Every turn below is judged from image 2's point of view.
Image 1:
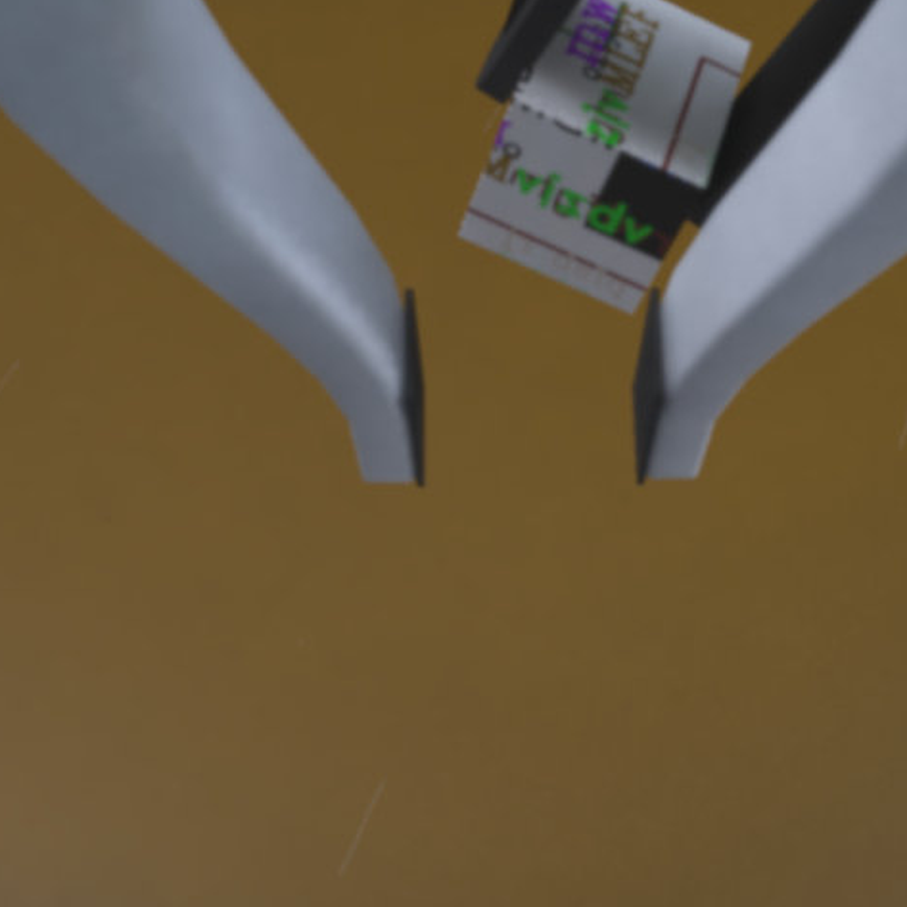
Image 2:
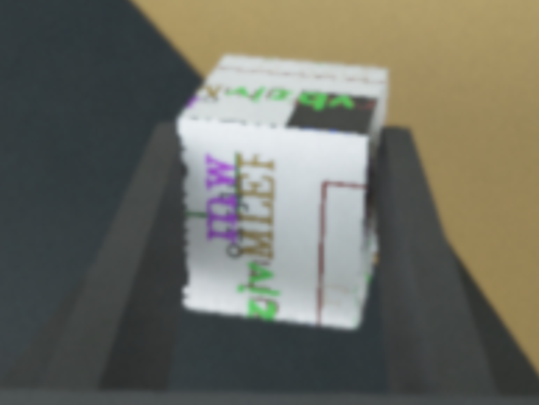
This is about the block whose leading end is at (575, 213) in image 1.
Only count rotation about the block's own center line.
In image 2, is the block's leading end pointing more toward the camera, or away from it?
Away
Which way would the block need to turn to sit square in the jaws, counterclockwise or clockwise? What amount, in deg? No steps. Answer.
Counterclockwise, 10 deg
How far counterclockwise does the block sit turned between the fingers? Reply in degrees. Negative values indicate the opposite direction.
-10
